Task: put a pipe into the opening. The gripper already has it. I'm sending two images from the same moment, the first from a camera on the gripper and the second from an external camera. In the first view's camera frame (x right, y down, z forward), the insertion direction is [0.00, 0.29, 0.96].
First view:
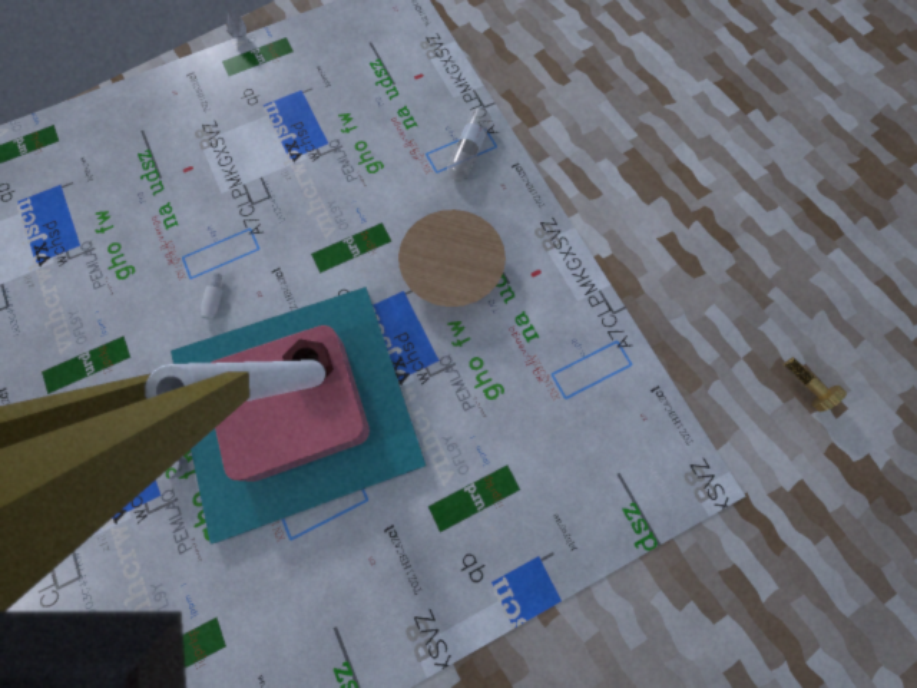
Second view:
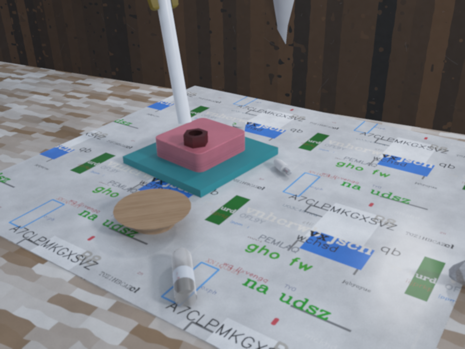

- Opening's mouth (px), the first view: (305, 360)
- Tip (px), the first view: (311, 373)
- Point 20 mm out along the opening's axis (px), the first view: (294, 350)
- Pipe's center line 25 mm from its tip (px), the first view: (297, 375)
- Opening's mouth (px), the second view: (195, 132)
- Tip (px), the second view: (184, 122)
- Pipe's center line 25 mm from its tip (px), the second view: (180, 99)
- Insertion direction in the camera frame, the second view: [0.01, 0.88, 0.47]
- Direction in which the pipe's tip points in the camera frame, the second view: [0.15, 0.96, 0.25]
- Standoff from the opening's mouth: 10.1 mm
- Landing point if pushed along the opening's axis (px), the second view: (185, 131)
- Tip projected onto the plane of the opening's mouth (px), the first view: (316, 378)

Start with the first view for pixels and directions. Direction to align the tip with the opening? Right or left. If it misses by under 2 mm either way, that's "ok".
Left

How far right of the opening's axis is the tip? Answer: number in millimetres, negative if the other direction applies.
7.3

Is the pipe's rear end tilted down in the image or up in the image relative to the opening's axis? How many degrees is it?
15.4 degrees down

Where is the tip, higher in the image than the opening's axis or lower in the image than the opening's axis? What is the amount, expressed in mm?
10.3 mm lower

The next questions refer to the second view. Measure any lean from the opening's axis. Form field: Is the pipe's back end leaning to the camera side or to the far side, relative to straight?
The back end leans 14.0° to the far side.

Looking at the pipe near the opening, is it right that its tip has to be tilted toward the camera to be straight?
No
